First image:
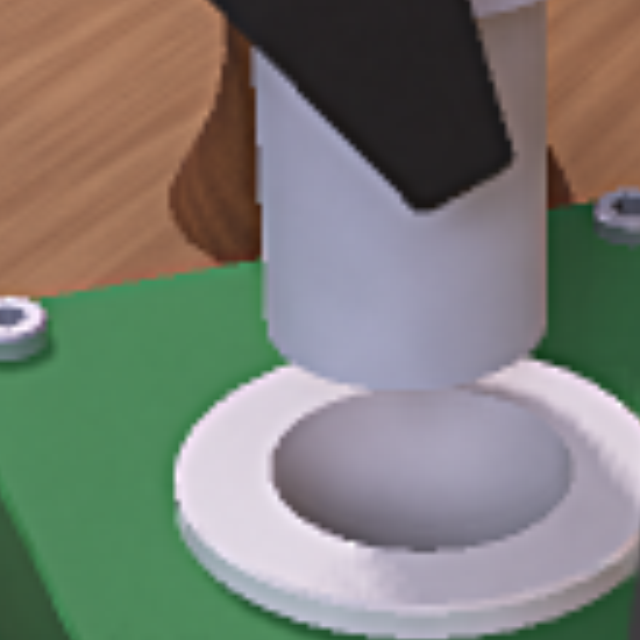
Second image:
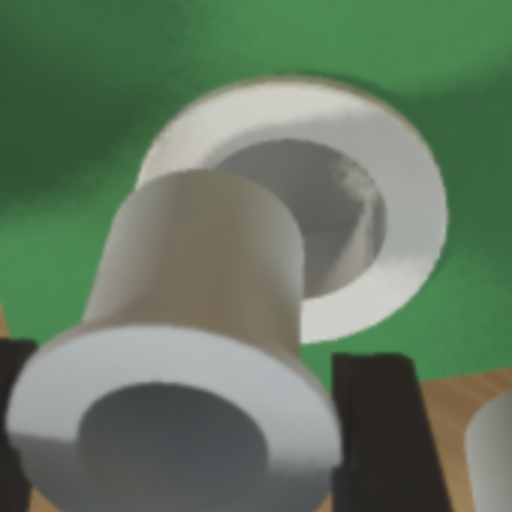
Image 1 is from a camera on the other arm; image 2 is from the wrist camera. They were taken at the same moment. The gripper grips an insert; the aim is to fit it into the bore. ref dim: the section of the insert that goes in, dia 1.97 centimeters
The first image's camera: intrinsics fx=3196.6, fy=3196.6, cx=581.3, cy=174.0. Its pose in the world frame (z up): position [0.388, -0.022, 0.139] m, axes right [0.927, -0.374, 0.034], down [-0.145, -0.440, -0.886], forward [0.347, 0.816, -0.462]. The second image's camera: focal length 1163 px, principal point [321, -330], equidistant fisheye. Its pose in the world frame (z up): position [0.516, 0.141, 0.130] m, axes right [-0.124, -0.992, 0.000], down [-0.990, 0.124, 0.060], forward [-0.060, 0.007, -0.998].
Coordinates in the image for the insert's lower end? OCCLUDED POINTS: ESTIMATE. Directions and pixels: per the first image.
[407, 316]

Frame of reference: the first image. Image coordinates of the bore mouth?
[421, 465]

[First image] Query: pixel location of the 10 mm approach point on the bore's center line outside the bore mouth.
[423, 340]

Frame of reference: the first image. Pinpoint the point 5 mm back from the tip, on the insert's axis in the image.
[405, 254]

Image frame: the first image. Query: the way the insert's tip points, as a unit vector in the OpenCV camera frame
[0.00, 0.88, 0.47]

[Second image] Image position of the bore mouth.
[289, 223]

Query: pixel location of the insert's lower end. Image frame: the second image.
[206, 249]

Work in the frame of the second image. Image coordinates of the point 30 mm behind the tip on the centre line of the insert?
[173, 445]

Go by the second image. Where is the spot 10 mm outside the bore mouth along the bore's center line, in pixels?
[287, 272]

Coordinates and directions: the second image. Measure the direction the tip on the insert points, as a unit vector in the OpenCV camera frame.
[0.00, -0.09, 1.00]

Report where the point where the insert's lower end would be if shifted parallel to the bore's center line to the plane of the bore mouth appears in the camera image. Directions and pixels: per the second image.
[212, 216]

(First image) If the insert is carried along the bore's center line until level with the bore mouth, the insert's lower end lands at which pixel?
[406, 402]
